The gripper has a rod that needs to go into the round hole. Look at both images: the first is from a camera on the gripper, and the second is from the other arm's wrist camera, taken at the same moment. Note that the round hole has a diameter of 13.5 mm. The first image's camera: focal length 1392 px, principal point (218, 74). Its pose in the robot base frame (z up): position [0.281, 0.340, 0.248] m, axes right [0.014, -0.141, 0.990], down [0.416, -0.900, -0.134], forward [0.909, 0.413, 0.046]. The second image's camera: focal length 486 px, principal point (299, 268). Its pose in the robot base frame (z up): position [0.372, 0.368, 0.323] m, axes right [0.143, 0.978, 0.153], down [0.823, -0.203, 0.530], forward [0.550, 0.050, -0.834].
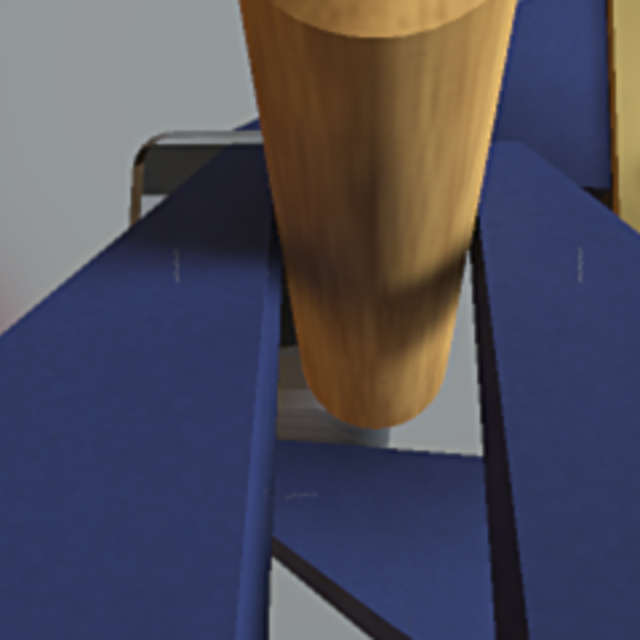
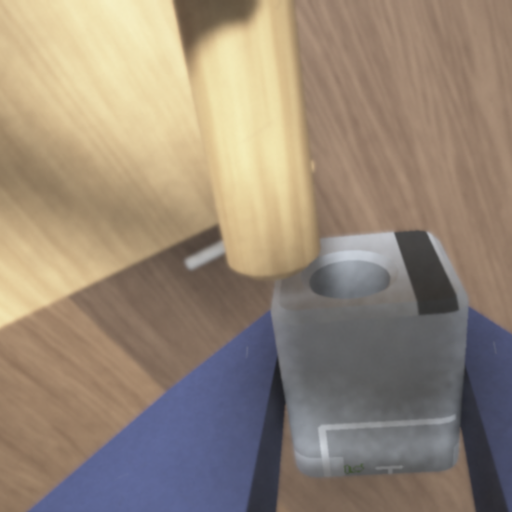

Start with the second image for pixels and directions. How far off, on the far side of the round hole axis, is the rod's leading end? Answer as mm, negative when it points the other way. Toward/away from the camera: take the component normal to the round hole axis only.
-9.3
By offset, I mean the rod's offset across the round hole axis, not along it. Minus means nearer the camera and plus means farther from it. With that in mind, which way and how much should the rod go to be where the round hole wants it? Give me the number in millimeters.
+9.3 mm
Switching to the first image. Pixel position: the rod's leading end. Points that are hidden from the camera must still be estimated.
(373, 361)
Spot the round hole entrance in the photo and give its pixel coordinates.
(274, 280)
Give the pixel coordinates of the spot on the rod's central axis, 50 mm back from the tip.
(375, 149)
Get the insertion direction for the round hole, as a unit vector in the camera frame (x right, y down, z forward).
[0.11, 0.44, 0.89]
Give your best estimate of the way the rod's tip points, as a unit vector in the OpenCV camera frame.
[0.10, 0.44, 0.89]
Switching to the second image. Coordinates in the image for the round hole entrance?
(348, 272)
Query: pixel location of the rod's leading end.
(275, 263)
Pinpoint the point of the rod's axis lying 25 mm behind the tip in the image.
(246, 76)
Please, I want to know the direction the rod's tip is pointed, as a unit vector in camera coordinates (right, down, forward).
[0.11, 0.87, 0.48]
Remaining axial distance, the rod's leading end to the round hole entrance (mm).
8.0 mm
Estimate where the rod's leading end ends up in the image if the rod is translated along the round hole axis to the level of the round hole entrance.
(282, 310)
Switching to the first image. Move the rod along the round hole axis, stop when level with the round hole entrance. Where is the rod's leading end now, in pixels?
(374, 382)
